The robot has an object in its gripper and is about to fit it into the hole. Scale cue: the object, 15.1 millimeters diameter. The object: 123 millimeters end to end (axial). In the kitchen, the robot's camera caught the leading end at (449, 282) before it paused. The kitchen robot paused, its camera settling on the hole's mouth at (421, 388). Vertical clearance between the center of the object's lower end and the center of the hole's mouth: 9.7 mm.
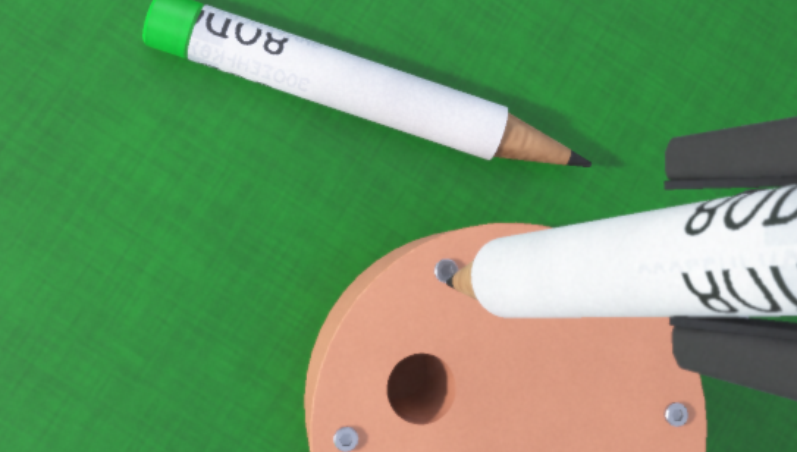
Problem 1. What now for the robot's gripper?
Tilt the object's back end 14 degrees left and 3 degrees down in the image, pivoting on its leading end. Move the object 0.46 cm left and 2.33 cm down in the image. Then slide it straight in.
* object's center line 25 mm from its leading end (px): (502, 277)
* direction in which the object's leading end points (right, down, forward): [-0.36, 0.16, 0.92]
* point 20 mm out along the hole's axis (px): (436, 401)
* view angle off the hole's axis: 11 degrees
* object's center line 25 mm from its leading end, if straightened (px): (472, 284)
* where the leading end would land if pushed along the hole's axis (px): (441, 281)
